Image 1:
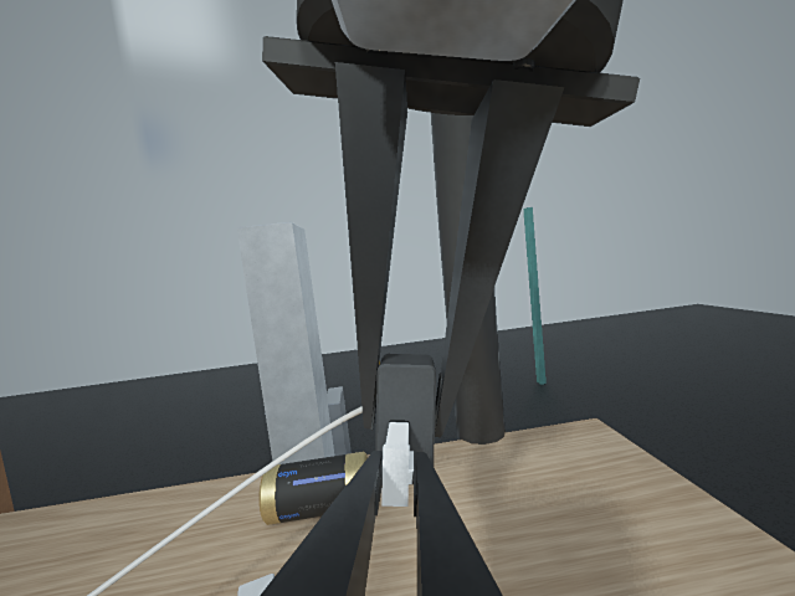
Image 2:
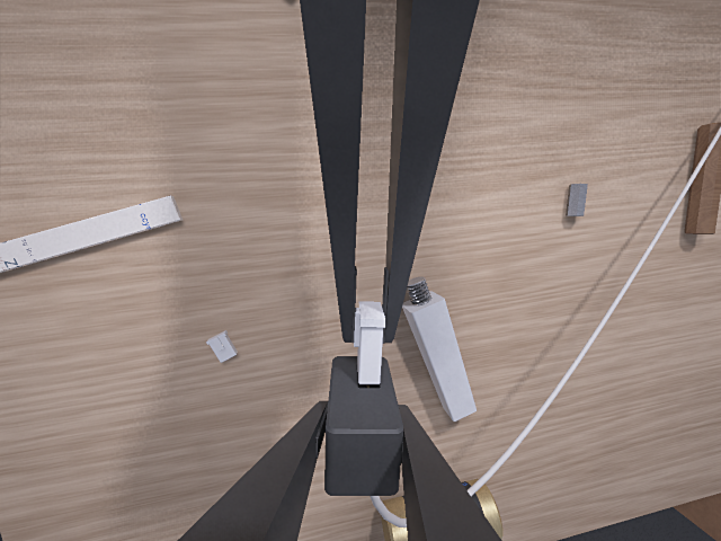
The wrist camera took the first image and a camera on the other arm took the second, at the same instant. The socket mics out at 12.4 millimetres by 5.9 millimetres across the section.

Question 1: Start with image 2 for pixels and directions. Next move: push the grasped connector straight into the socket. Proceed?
Yes. It's lined up and straight, so slide it straight in.
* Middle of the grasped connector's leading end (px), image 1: (398, 443)
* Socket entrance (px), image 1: (398, 442)
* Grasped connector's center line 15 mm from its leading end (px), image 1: (396, 471)
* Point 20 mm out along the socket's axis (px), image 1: (395, 480)
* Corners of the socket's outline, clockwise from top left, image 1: (388, 420), (409, 420), (408, 464), (387, 463)
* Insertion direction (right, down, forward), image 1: [0.03, -0.03, 1.00]
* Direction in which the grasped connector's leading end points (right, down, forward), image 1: [0.03, -0.03, 1.00]
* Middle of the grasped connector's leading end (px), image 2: (368, 372)
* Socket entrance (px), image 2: (367, 375)
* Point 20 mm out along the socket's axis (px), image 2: (371, 305)
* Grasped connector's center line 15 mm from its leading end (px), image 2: (370, 320)
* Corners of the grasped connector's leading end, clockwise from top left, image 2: (357, 361), (376, 361), (380, 385), (358, 384)
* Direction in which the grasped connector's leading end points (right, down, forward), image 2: [-0.04, 0.98, 0.20]
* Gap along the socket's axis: 1 mm
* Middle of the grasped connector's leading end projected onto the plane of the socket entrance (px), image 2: (367, 375)
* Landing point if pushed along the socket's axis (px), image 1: (398, 442)
